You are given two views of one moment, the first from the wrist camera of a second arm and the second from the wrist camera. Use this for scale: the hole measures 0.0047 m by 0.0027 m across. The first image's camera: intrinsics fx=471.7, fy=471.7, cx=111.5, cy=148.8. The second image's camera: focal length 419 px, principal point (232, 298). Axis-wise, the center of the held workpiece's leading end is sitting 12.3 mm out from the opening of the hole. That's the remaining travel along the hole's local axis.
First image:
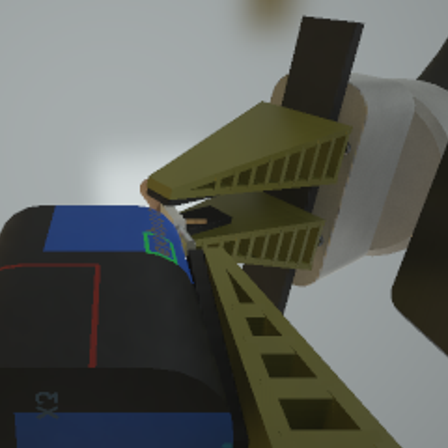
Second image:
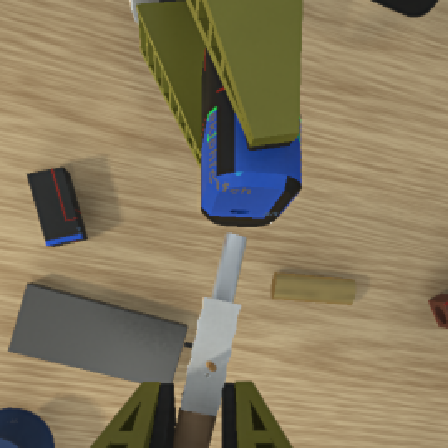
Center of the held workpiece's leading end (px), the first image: (191, 250)
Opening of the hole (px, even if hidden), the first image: (81, 262)
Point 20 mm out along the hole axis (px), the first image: (87, 214)
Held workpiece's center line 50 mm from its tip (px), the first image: (155, 200)
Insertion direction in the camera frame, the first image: [0.00, 0.30, -0.95]
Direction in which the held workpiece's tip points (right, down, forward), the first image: [0.06, 0.10, -0.99]
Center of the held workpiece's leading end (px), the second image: (236, 236)
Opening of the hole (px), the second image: (239, 211)
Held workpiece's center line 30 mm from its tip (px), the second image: (200, 400)
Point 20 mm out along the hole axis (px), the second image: (239, 294)
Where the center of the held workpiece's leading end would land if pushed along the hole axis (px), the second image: (236, 171)
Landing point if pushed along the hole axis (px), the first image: (201, 284)
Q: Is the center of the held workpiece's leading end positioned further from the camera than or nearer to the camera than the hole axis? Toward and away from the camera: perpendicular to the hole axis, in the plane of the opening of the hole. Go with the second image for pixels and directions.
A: Nearer
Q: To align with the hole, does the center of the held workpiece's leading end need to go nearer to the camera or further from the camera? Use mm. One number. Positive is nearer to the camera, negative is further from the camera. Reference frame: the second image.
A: -22.2
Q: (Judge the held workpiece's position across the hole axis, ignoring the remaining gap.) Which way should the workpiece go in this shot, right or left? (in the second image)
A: It should go right.
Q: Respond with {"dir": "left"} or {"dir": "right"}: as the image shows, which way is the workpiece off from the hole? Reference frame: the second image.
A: {"dir": "left"}
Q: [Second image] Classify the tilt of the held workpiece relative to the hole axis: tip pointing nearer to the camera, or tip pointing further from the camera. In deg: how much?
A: Nearer, 1°
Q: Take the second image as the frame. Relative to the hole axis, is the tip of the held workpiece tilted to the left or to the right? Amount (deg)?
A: Right, 12°
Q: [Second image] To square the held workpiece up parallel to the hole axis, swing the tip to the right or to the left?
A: Left
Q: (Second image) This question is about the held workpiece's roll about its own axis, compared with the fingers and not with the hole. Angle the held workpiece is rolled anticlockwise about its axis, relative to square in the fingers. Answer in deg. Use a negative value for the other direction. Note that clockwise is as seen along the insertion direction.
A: -6
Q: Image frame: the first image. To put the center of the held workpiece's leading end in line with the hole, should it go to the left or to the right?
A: Left
